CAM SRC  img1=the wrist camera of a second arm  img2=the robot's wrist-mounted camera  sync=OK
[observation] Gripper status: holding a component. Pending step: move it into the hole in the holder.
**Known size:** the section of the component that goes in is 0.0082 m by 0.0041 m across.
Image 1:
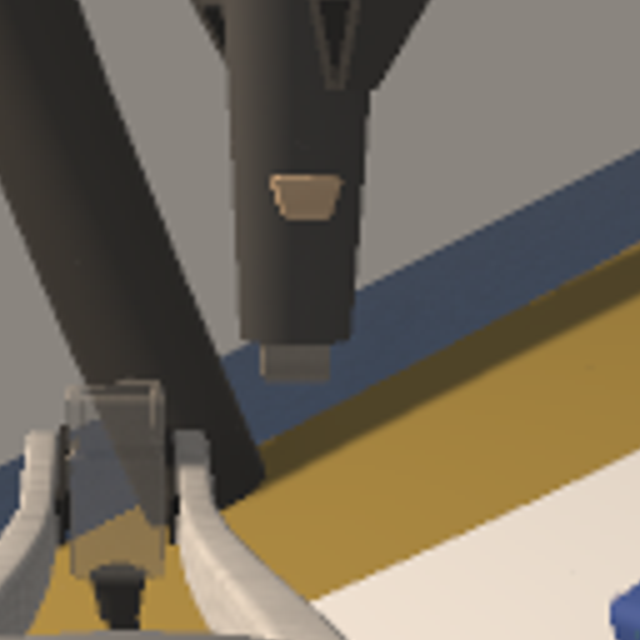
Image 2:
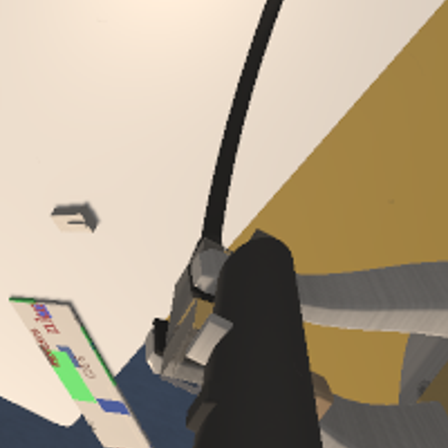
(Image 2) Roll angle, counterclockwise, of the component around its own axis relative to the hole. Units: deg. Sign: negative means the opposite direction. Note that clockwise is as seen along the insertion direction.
-1
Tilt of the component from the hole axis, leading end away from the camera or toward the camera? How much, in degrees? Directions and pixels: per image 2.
0°
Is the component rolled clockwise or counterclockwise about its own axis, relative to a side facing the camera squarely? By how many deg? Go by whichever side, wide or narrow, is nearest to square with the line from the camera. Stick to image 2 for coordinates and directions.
clockwise, 30°
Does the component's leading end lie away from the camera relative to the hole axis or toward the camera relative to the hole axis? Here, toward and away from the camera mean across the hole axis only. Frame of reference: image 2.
toward
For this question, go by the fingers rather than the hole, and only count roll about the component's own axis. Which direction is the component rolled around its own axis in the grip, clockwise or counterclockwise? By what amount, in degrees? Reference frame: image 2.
clockwise, 30°
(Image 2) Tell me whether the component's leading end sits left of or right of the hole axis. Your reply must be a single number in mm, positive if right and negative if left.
7.7
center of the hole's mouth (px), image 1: (115, 390)
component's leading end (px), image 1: (294, 378)
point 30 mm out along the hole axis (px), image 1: (113, 139)
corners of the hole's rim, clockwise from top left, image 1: (80, 386), (150, 385), (151, 394), (80, 395)
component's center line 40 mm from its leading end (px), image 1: (299, 49)
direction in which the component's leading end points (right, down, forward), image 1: [0.00, 0.97, 0.24]
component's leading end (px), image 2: (254, 253)
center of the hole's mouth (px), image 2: (197, 363)
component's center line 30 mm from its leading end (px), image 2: (254, 431)
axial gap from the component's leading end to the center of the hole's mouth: 0.8 mm
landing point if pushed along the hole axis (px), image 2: (254, 250)
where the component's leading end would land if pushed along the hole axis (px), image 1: (294, 384)
